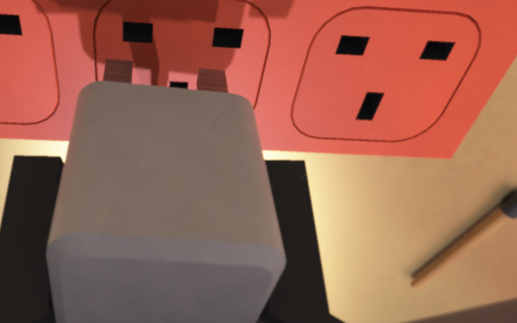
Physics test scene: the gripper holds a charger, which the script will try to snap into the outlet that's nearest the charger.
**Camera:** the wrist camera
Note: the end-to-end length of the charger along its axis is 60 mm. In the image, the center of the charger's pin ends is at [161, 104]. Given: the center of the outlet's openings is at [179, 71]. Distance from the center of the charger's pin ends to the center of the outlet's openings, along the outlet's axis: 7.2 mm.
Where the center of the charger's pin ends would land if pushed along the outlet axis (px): [161, 88]
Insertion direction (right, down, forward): [-0.02, -0.73, 0.68]
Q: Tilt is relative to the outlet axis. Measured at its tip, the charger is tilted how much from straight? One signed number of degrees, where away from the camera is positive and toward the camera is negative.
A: -2.6°
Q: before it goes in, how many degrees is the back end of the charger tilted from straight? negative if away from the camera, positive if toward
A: -2.6°
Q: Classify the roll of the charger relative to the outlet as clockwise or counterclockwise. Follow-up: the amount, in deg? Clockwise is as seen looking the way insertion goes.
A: Clockwise, 3.0°
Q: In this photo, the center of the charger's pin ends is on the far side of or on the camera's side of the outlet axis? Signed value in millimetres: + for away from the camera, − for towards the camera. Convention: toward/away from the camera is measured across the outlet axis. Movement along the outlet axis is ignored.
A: 5.1
